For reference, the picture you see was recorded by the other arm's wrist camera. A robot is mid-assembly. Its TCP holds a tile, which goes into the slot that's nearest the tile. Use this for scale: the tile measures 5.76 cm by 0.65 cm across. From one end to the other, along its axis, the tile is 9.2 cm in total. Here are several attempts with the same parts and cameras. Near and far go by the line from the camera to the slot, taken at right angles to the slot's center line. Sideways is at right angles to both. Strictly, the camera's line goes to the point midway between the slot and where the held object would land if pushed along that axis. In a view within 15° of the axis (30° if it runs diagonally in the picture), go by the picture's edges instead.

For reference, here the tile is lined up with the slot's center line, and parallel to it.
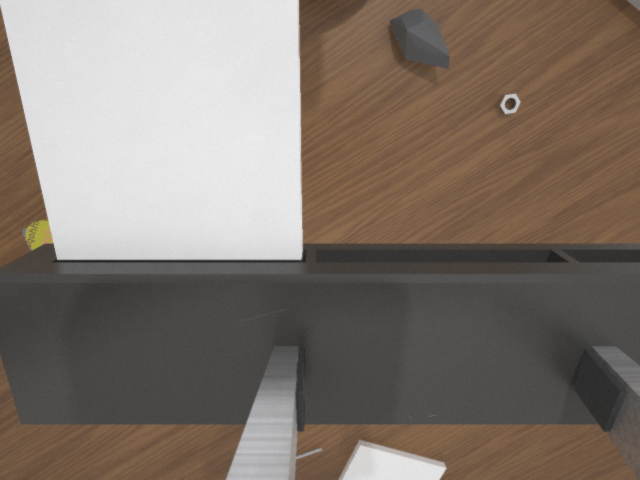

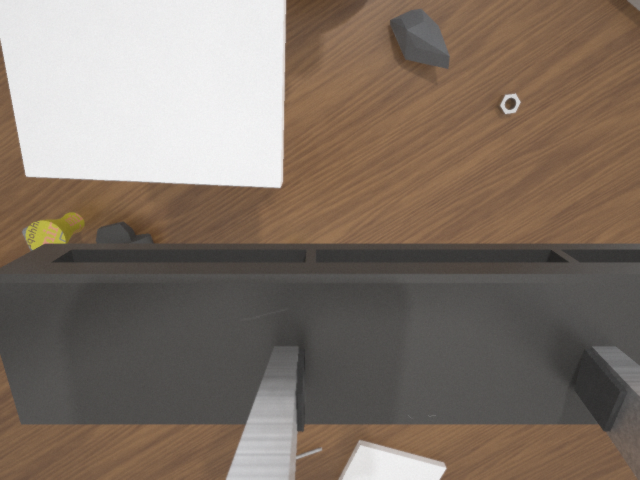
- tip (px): (159, 179)
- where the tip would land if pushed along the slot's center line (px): (168, 251)
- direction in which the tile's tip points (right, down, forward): [-0.05, 0.94, 0.33]

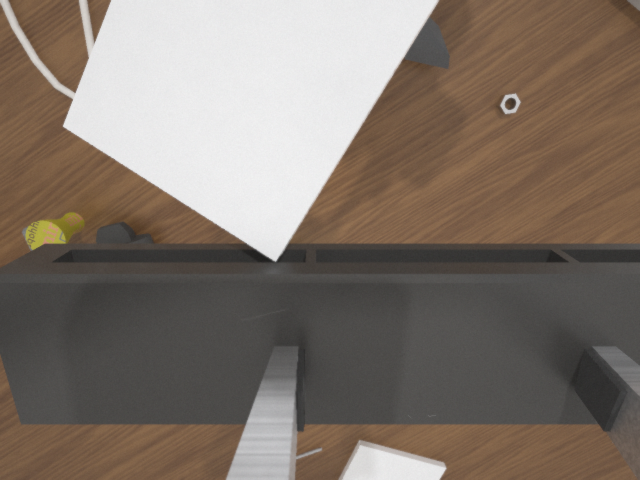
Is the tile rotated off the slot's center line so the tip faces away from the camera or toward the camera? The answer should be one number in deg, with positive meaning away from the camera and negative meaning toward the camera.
12.0
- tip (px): (176, 192)
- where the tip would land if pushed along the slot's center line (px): (183, 252)
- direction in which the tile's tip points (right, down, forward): [-0.52, 0.80, 0.29]

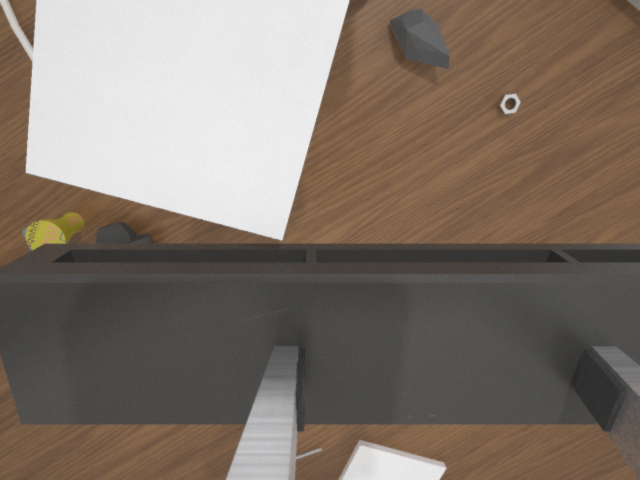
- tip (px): (163, 204)
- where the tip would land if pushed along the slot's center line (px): (169, 255)
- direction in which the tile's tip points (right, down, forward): [-0.28, 0.91, 0.31]

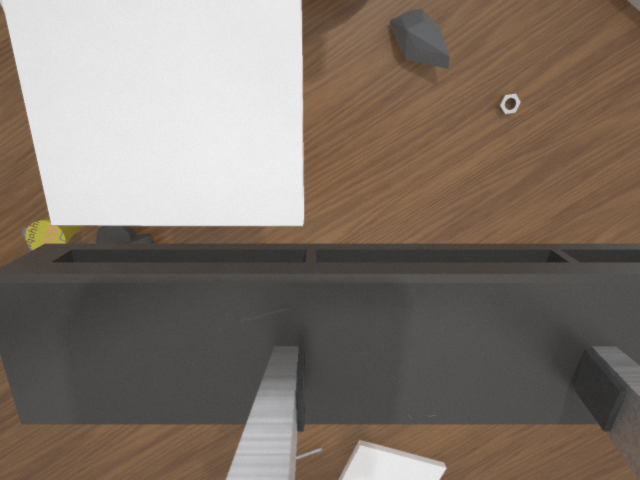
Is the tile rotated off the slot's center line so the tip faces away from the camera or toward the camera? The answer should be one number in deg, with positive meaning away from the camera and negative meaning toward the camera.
0.0
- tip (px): (181, 222)
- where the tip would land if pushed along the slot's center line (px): (185, 255)
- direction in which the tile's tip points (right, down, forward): [0.00, 0.94, 0.33]

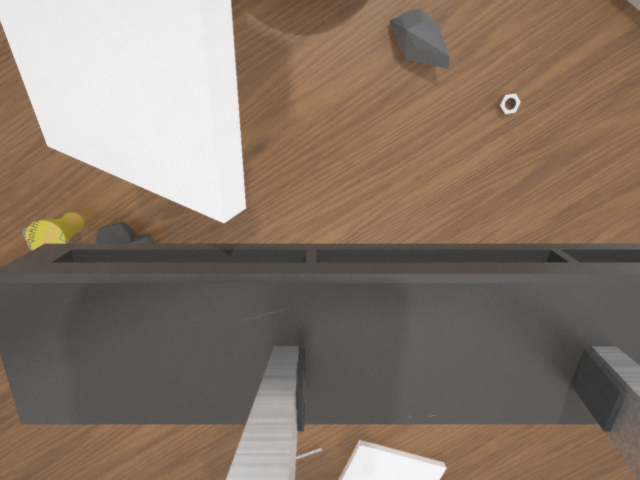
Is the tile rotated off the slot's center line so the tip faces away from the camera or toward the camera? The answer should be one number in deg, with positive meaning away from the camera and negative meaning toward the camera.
17.8
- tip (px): (137, 175)
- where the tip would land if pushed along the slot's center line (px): (149, 256)
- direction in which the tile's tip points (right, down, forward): [-0.05, 0.79, 0.61]

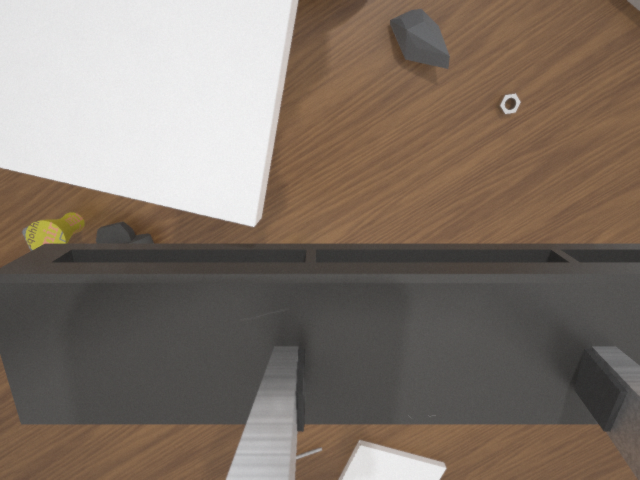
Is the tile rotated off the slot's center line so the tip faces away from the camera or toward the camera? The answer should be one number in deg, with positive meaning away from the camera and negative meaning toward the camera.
5.6
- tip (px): (132, 193)
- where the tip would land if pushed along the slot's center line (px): (142, 261)
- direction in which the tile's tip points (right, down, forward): [-0.21, 0.92, 0.34]

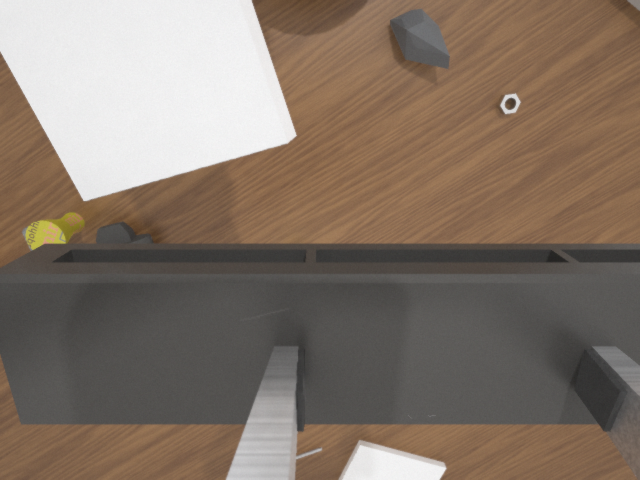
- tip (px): (183, 171)
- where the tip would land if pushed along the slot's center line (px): (191, 249)
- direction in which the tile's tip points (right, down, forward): [0.30, 0.88, 0.37]
